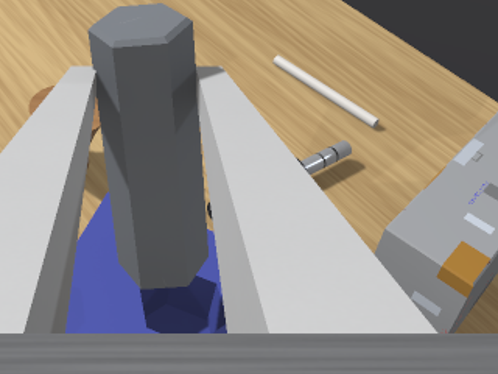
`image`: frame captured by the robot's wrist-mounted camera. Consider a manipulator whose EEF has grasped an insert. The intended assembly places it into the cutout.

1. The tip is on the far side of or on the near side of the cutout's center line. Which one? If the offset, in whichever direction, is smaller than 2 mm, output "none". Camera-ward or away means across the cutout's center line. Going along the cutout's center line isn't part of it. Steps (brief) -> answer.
Tip at (163, 262), cutout at (182, 304)
Gap along the axis ≈ 18.7 mm
Pushed straight in, it lands at (155, 306)
Its miss has a component of 8.1 px to the near side
Scale that way ≈ 2.85 px/mm
Offset = 8.1 / 2.85 = 2.8 mm
Answer: near side
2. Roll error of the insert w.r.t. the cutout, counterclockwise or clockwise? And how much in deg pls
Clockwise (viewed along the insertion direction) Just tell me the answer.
counterclockwise, 21°
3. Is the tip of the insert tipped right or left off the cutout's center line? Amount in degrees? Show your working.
Tip at (163, 262)
50 mm back along its center line: (148, 106)
If it were straight, that would be at (192, 123)
The difference has a component of 47.4 px left
At about 4.08 px/mm, that's 47.4 / 4.08 = 11.6 mm
Its rear end leans asin(11.6 / 50) = 13° that way, so its tip points right
Answer: right, 13°
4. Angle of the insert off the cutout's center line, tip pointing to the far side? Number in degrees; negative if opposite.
-6
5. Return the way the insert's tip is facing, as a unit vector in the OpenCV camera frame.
[0.09, 0.90, 0.42]
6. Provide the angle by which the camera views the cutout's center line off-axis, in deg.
39°
